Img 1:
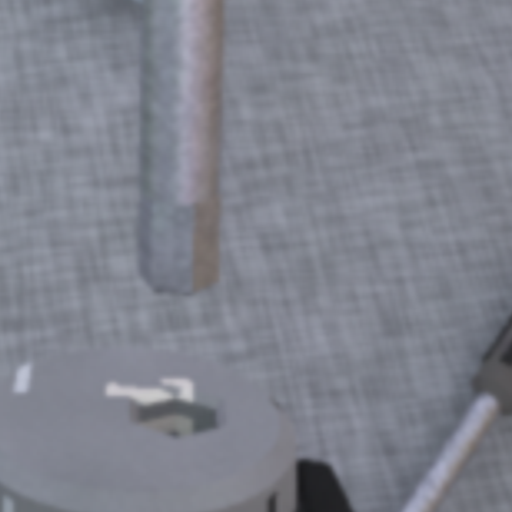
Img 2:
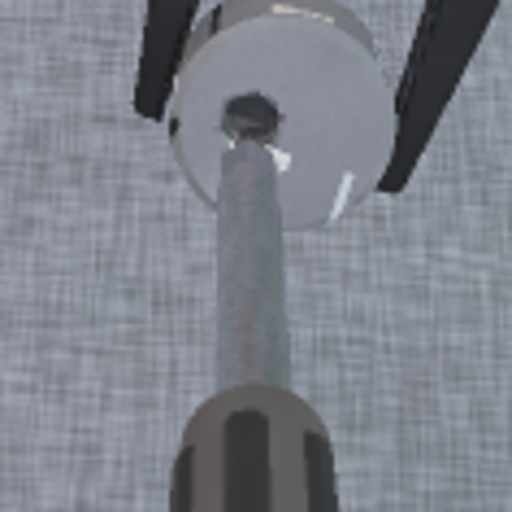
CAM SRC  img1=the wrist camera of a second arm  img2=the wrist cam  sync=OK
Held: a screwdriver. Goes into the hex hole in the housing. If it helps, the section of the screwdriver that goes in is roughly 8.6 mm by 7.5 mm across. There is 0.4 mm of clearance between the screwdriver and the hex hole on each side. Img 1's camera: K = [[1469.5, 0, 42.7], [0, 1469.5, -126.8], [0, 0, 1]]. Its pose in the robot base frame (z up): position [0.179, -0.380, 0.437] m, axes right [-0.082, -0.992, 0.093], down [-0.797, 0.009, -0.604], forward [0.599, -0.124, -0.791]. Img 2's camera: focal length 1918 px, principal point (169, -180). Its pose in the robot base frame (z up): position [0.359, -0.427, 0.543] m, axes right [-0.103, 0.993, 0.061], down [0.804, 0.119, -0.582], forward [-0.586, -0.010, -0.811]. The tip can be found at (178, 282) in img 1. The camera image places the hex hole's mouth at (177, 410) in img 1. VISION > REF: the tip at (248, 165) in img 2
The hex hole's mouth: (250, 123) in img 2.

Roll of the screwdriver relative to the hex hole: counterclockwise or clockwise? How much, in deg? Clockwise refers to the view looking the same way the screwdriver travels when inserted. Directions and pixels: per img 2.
Counterclockwise, 18°
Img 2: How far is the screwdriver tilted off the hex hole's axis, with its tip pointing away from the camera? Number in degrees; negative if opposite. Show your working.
Tip at (248, 165)
50 mm back along its center line: (252, 314)
If it were straight, that would be at (252, 314)
The difference has a component of 0.0 px toward the camera
At about 8.0 px/mm, that's 0.0 / 8.0 = 0.0 mm
Its tail end leans asin(0.0 / 50) = 0° that way
Answer: 0
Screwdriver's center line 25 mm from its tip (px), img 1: (181, 48)
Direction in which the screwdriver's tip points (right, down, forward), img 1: [-0.01, 0.99, 0.12]
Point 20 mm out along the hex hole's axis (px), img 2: (251, 170)
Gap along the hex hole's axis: 13.3 mm
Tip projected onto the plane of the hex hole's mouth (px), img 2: (247, 134)
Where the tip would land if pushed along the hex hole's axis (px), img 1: (176, 402)
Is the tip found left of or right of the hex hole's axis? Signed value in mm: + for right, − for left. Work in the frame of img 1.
-0.1
